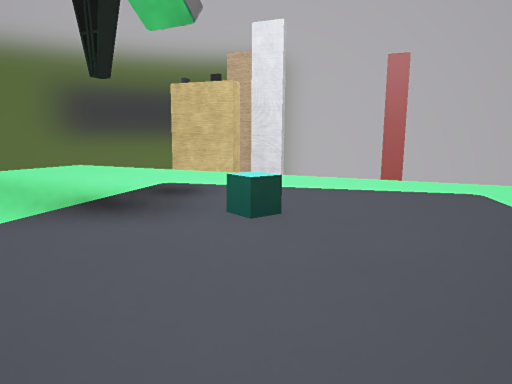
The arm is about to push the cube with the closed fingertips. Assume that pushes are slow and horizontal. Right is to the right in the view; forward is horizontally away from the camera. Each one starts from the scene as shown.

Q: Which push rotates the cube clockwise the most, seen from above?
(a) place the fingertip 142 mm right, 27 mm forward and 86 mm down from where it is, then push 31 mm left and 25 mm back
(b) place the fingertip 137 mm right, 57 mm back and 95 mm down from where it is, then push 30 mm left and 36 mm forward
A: (b)

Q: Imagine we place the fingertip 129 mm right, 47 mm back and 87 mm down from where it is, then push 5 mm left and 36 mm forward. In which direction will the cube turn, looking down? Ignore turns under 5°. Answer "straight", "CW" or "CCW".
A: CCW

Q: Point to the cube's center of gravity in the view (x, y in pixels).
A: (253, 193)

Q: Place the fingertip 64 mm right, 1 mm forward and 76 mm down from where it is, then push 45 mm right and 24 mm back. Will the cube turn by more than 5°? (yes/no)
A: yes

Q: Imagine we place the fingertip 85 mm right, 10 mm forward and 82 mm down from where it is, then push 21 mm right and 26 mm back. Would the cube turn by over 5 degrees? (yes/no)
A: yes

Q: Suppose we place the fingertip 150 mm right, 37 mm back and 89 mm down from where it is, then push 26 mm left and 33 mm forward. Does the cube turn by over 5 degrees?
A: Yes.
